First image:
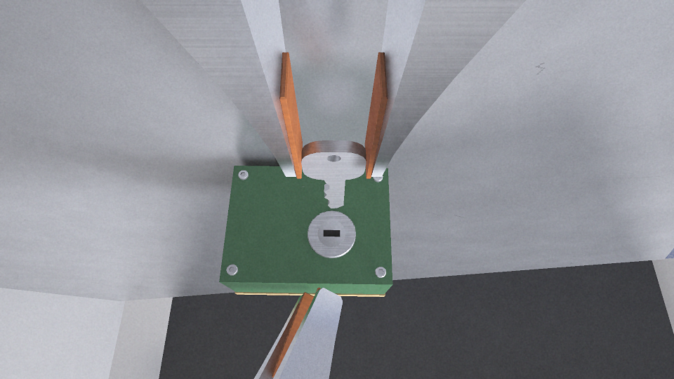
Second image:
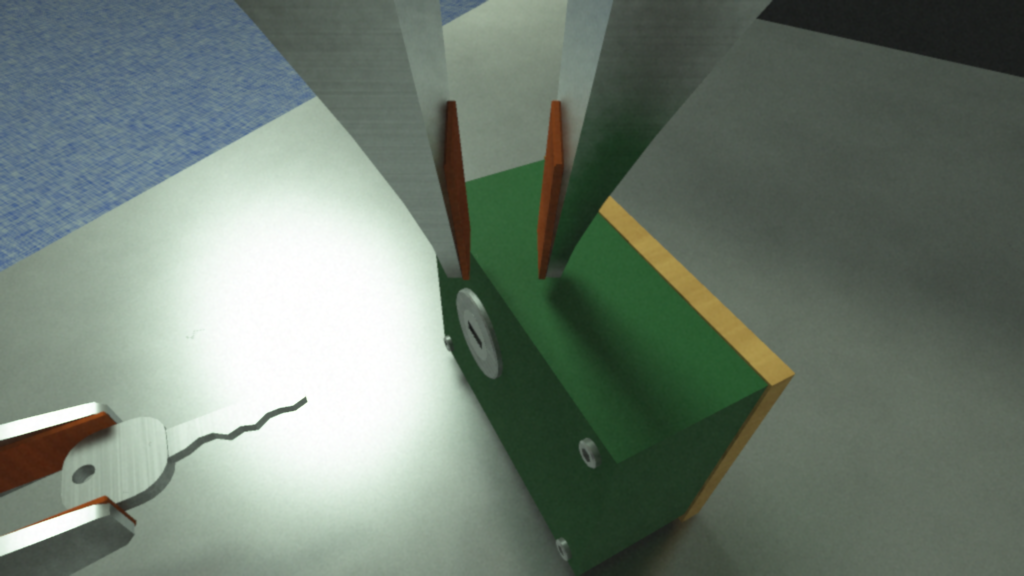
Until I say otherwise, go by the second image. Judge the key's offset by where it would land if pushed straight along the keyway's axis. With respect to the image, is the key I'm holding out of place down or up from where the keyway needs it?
up
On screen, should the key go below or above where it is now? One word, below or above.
below
